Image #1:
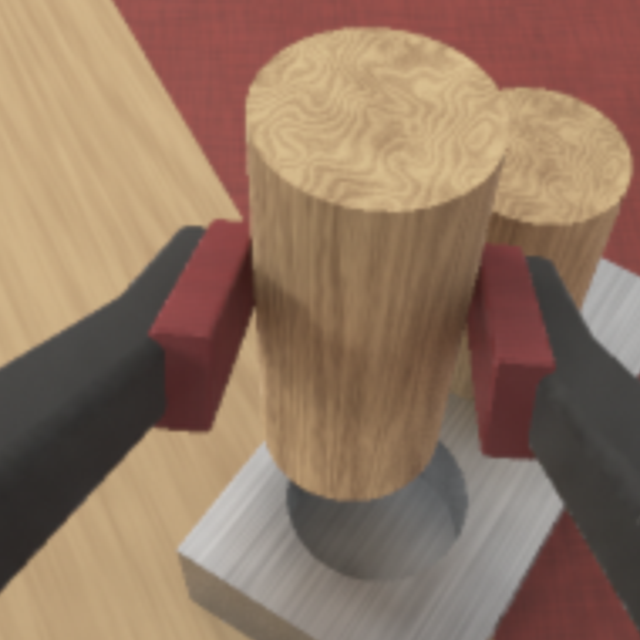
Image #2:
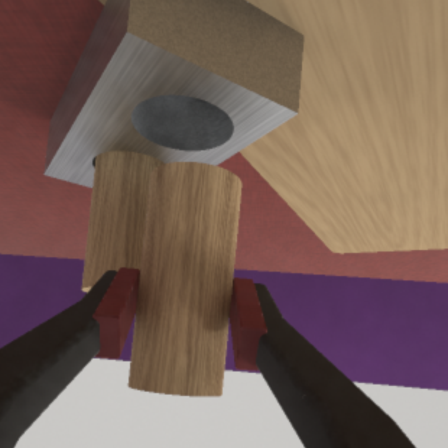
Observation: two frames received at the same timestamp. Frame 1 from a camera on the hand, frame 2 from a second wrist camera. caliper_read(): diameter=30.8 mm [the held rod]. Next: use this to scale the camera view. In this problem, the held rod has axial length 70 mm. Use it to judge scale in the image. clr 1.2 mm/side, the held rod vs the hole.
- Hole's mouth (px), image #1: [377, 495]
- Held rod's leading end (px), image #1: [351, 420]
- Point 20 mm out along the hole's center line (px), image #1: [384, 442]
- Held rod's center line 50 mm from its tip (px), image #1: [368, 227]
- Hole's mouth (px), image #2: [182, 126]
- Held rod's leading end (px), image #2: [196, 182]
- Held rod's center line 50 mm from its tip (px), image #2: [181, 330]
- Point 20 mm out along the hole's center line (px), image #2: [177, 186]
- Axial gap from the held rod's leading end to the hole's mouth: 15.5 mm
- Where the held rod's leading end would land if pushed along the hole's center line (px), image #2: [200, 137]
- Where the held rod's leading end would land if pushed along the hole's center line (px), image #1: [348, 462]
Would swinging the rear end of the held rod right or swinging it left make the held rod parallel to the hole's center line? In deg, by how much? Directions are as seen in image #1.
Left, 0.5 deg
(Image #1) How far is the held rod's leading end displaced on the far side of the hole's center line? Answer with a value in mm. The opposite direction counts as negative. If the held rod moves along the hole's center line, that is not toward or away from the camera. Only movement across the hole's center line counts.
6.0
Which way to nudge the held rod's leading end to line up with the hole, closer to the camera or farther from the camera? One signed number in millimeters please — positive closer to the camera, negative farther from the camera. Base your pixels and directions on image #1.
6.0
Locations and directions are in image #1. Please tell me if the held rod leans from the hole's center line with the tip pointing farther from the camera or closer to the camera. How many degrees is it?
Closer, 0.6 deg
